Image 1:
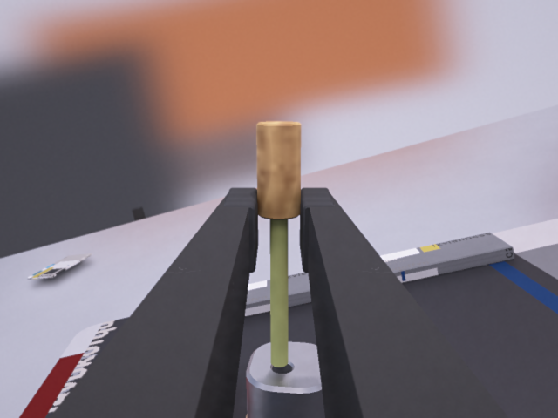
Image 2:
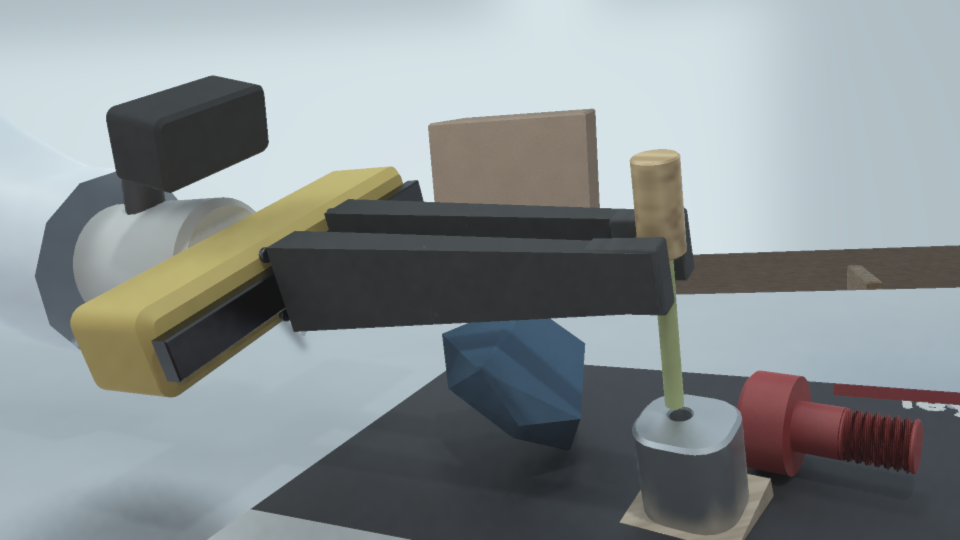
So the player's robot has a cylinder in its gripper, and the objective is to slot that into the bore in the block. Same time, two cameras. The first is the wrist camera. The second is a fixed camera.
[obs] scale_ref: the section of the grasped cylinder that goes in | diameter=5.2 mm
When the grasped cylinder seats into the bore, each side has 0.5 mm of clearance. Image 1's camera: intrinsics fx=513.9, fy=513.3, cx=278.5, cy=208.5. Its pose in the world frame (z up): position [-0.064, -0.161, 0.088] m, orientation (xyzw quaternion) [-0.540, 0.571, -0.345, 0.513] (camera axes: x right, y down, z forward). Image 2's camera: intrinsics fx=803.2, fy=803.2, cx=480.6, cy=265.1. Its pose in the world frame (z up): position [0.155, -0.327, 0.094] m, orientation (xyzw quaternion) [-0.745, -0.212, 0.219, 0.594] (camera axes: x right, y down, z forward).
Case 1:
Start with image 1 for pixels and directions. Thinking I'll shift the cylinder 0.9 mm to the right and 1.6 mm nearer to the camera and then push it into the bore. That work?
No. That move goes the wrong way. Swing the cylinder's rear end 2° nearer to the camera, pivoting on its tip. Shift the cylinder 0.9 mm to the right and 1.6 mm further from the camera. Then guide it straight in.
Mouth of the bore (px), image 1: (282, 366)
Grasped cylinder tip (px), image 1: (279, 363)
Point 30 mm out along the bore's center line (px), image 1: (282, 275)
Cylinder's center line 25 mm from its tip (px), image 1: (279, 285)
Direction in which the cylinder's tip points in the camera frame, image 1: [0.00, 0.97, 0.22]
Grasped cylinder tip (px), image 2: (674, 405)
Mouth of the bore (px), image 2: (680, 413)
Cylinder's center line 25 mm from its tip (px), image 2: (668, 325)
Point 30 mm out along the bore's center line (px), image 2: (668, 317)
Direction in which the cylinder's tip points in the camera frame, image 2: [0.16, 0.91, 0.38]
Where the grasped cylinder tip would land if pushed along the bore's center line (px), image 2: (675, 411)
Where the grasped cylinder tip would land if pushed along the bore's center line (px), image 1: (279, 369)
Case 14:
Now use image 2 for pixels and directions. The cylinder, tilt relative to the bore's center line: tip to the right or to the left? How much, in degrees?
2° left
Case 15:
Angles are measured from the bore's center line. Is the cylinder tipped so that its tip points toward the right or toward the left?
Its tip points toward the left.
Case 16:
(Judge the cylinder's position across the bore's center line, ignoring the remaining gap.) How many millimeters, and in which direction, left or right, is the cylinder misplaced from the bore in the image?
1.2 mm, left
